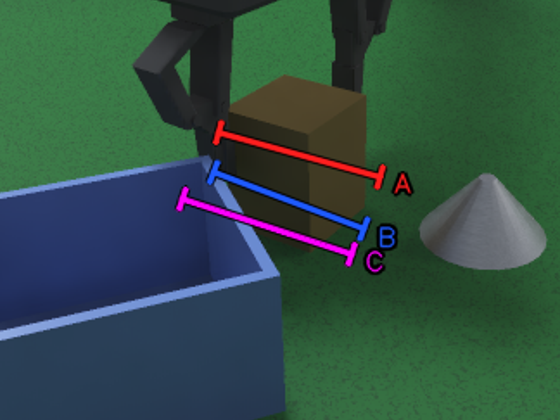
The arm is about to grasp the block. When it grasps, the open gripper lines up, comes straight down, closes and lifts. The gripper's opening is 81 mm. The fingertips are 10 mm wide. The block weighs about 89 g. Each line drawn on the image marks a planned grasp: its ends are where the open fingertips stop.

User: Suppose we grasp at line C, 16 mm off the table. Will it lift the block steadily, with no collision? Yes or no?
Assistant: No
